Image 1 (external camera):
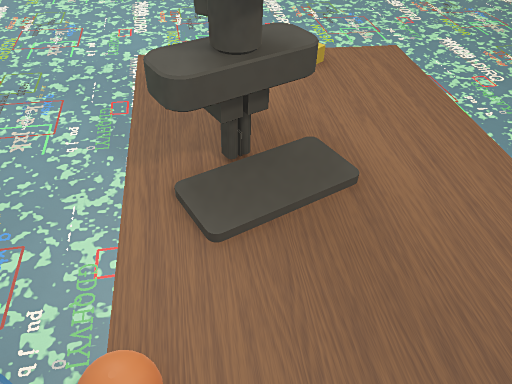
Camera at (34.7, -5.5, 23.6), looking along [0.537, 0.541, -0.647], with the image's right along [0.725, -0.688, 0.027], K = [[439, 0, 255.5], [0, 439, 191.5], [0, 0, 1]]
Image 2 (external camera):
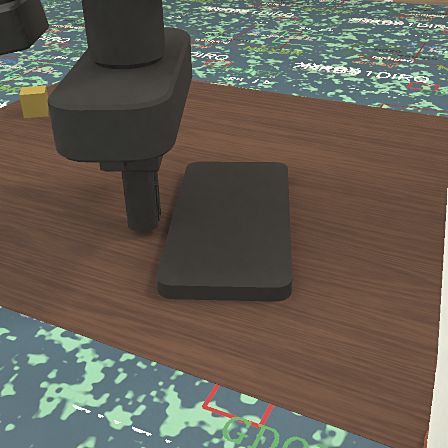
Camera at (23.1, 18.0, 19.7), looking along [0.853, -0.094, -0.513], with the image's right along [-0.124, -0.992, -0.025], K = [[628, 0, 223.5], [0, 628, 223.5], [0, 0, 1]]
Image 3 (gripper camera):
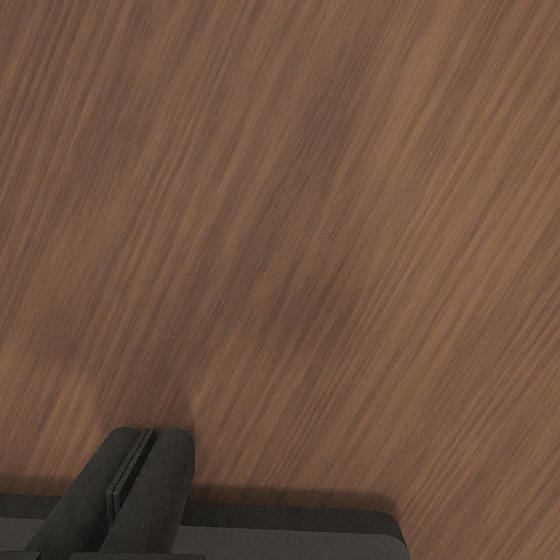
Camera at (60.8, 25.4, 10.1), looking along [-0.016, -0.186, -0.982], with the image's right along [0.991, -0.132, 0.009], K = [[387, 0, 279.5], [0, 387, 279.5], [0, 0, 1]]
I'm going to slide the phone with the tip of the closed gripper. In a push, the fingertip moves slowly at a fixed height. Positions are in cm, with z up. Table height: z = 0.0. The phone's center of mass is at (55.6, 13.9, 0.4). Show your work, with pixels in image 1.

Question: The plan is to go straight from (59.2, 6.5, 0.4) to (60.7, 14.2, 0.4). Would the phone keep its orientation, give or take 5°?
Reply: Center of mass: (269, 182)
Path: (367, 207) to (307, 157)
Looking along the push, its line passes 5.0 cm right of the center of mass.
Pushing on the right turns it counterclockwise.
Answer: No
